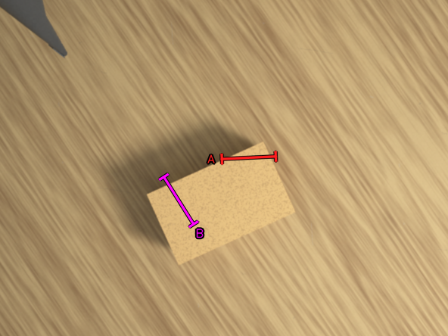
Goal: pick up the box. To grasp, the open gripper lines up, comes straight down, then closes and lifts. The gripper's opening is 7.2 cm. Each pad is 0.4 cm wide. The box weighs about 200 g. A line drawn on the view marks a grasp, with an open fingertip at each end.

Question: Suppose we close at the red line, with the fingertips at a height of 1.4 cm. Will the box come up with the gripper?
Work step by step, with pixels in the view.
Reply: Open fingertips: [221, 159] and [275, 156]
Way in: a finger hits the box at [222, 160].
Answer: No
